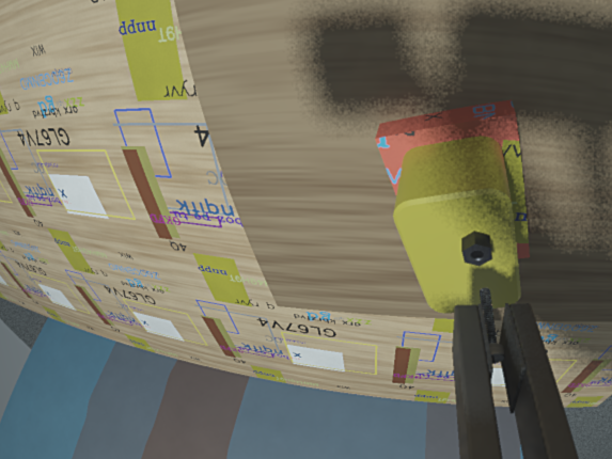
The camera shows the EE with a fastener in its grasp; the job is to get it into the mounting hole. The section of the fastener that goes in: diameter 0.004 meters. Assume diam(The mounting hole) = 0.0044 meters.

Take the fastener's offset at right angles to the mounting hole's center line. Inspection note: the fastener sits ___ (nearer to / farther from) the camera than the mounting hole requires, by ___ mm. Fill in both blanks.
Farther from, 10 mm
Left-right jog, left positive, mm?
2 mm
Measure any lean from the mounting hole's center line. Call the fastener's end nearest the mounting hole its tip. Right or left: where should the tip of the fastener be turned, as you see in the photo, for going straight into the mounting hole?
right
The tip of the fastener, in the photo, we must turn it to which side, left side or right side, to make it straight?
right
